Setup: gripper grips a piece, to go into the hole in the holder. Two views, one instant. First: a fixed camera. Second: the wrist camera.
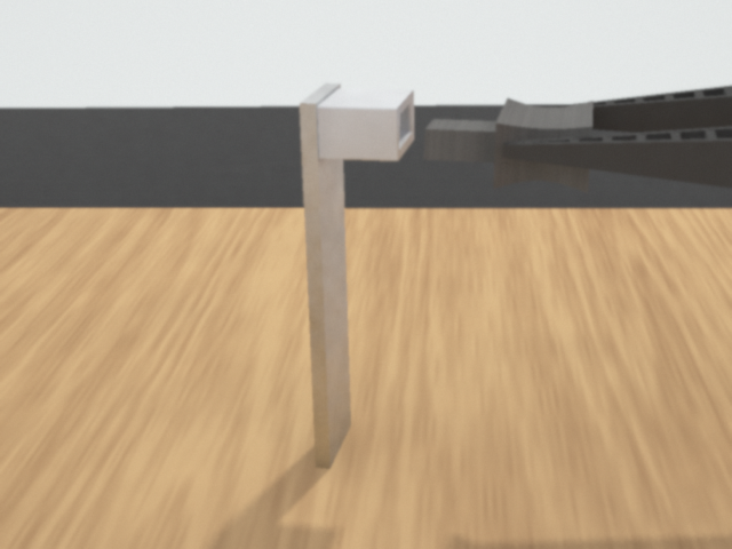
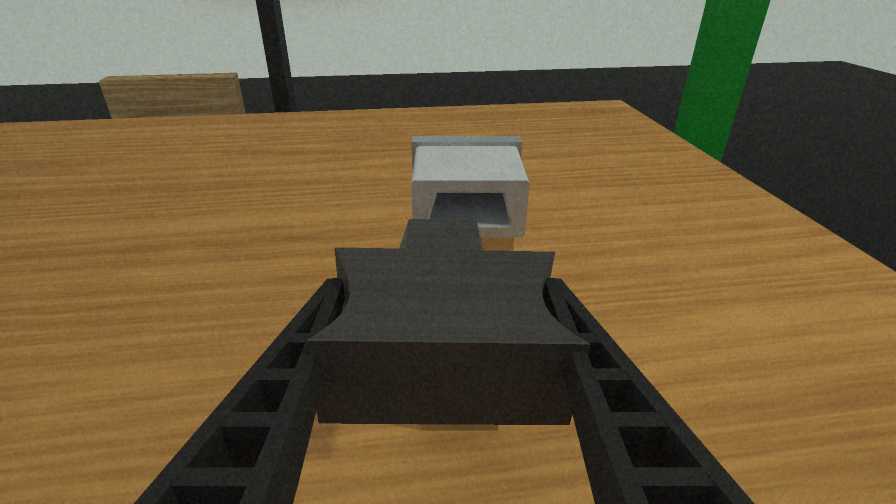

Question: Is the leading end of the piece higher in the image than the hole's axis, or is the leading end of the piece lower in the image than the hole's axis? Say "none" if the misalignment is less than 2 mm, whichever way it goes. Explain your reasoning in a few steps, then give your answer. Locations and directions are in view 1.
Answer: Tip at (428, 138), hole at (405, 124)
Gap along the axis ≈ 9.4 mm
Pushed straight in, it lands at (401, 137)
Its miss has a component of 13.1 px toward the bottom of the picture
Scale that way ≈ 2.9 px/mm
Offset = 13.1 / 2.9 = 4.5 mm
=> Lower
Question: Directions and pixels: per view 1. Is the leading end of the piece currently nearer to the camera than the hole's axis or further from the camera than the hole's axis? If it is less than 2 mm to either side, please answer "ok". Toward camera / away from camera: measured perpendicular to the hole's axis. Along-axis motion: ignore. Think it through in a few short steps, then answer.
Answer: View 1: tip at (428, 138), hole at (405, 124)
View 2: tip at (442, 234), hole at (469, 210)
Let g be the gap along the axis, d the offset away from view 1's camera, and s the offset downward in view 1
s ≈ 4.5 mm
In view 1 it looks 8.0 mm out along the axis: 0.98 g + 0.18 d = 8.0
In view 2 it looks -8.2 mm across the axis (right is positive): 0.94 d - 0.34 s = -8.2
Solving: g = 9.5 mm, d = -7.1 mm
=> Nearer
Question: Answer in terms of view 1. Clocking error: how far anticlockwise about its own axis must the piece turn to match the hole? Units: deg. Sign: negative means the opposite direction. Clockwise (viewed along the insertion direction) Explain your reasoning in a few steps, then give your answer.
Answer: Across its tip, its midline runs from (428, 151) to (429, 124)
Matched to the hole, that would run from (428, 151) to (428, 124)
So it's rolled about 2° clockwise
=> 2
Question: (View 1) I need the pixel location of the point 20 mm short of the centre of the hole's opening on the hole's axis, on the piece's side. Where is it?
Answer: (462, 125)
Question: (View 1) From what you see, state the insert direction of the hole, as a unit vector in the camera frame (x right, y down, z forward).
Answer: [-0.98, -0.05, 0.21]
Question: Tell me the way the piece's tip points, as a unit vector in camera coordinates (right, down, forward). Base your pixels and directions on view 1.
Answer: [-0.98, -0.06, 0.18]
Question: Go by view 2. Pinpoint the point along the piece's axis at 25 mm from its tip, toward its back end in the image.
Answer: (444, 289)
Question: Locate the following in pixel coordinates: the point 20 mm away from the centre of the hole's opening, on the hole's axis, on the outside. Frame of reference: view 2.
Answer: (473, 245)
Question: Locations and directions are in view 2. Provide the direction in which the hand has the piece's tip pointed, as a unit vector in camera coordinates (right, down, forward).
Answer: [-0.02, -0.54, 0.84]
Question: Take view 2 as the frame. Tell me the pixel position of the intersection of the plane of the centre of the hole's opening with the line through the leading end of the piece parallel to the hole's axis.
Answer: (442, 218)
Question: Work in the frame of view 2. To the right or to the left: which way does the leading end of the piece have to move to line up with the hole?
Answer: Right
